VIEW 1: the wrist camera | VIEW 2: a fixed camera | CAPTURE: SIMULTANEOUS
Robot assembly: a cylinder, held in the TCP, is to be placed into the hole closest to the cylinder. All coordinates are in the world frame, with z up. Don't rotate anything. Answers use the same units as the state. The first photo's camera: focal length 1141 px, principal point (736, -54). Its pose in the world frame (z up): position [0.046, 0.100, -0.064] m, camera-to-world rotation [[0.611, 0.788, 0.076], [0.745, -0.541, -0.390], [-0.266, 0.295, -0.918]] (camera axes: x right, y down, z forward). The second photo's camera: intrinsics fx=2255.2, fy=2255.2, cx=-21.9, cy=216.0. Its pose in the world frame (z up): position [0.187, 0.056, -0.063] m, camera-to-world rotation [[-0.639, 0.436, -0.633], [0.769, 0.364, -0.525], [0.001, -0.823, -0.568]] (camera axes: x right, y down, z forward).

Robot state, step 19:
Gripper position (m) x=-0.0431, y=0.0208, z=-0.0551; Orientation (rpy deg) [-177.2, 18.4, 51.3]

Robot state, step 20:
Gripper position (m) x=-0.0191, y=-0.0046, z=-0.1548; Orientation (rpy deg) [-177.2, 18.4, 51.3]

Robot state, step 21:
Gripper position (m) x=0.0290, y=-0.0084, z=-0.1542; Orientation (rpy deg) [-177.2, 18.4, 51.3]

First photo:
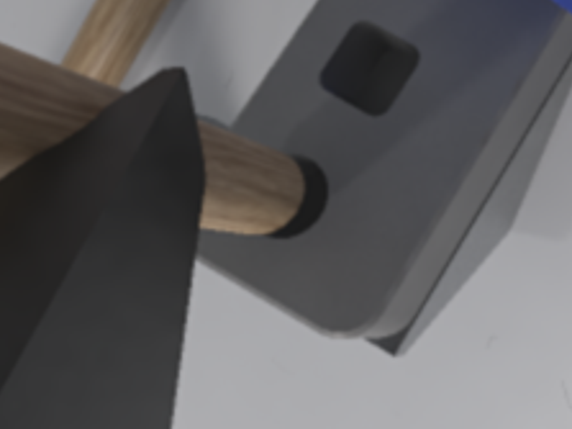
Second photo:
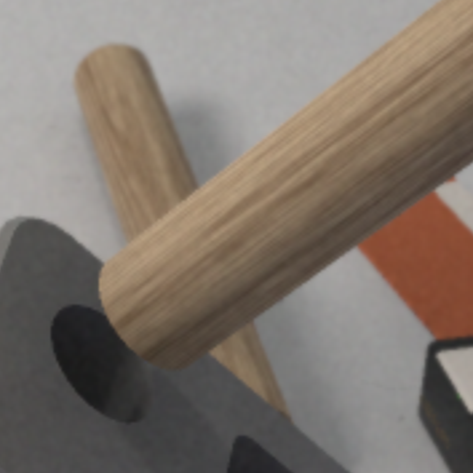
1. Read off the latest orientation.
[-177.2, 18.4, 51.3]
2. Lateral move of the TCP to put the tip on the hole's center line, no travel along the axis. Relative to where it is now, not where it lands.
x=0.0008, y=0.0010, z=-0.0005
